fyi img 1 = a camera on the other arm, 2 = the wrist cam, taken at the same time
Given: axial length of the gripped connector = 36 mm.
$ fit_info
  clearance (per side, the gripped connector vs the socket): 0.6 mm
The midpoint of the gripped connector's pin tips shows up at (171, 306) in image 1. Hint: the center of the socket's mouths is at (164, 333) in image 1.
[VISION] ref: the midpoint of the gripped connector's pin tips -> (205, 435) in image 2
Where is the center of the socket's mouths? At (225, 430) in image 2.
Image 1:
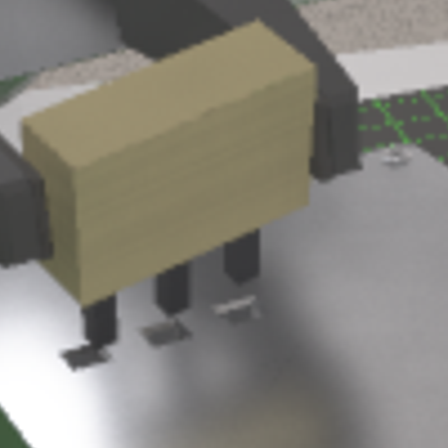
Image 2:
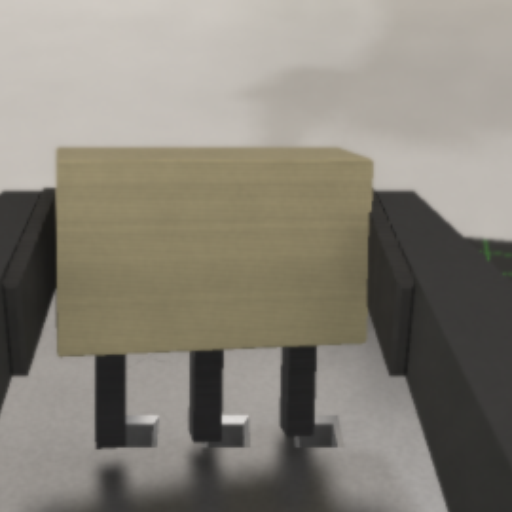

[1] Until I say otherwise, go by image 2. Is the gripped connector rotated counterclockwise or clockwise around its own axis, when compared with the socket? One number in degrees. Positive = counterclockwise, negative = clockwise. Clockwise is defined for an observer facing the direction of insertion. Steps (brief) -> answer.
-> Across its lower end, its midline runs from (95, 442) to (309, 429)
Matched to the socket, that would run from (96, 434) to (313, 437)
So it's rolled about 10° counterclockwise
So: 10

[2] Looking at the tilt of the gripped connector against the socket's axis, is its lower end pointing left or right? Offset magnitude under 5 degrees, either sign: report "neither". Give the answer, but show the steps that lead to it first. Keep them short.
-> Lower end at (205, 435)
30 mm back along its center line: (209, 202)
If it were straight, that would be at (204, 222)
The difference has a component of 4.1 px right
At about 8.43 px/mm, that's 4.1 / 8.43 = 0.5 mm
Its back end leans asin(0.5 / 30) = 1° that way, so its lower end points left
So: neither

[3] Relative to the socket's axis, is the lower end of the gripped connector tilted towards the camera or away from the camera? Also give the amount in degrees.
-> 15 degrees towards

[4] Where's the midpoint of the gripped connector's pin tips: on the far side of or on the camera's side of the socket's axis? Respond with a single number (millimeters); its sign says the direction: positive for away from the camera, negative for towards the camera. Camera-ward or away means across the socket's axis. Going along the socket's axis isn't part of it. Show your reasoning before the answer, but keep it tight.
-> Image 2: lower end at (205, 435), socket at (225, 430)
Image 1: lower end at (171, 306), socket at (164, 333)
Let g be the gap along the axis, d the offset away from image 2's camera, and s the offset to the right in image 2
s ≈ -2.7 mm
In image 2 it looks -0.6 mm out along the axis: 0.78 g + 0.63 d + 0.01 s = -0.6
In image 1 it looks 3.6 mm out along the axis: 0.88 g - 0.44 d - 0.16 s = 3.6
Solving: g = 1.9 mm, d = -3.3 mm
So: -3.3

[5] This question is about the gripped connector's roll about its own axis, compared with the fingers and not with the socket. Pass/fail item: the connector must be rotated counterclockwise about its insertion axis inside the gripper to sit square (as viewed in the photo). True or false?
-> False

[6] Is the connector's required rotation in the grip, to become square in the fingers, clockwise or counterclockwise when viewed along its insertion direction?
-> Clockwise
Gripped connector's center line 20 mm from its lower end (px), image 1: (170, 192)
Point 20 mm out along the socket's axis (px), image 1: (150, 201)
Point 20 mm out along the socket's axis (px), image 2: (226, 297)
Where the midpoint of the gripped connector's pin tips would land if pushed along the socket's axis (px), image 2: (205, 448)
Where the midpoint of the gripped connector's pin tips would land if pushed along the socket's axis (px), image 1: (173, 318)
